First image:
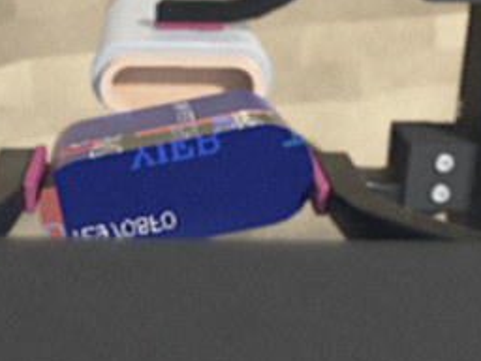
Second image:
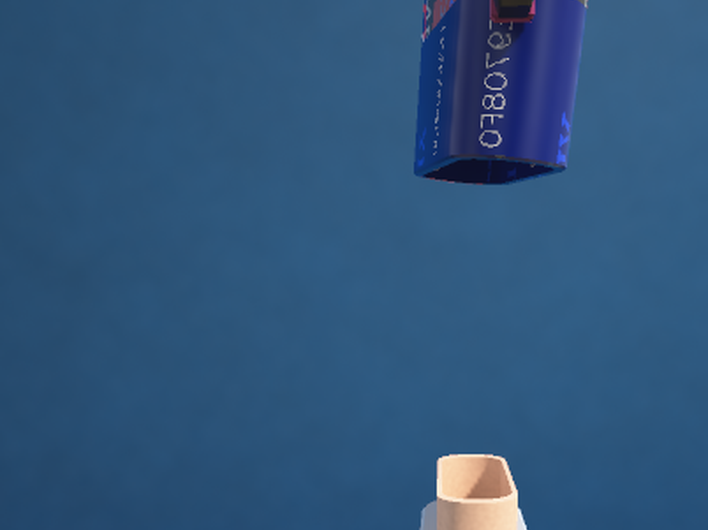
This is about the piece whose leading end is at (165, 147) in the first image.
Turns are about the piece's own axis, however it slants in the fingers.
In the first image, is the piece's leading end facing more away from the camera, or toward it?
Away

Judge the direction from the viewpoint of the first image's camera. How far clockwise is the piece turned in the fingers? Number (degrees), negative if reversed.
-12

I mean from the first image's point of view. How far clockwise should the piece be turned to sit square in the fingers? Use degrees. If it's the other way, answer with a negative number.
12
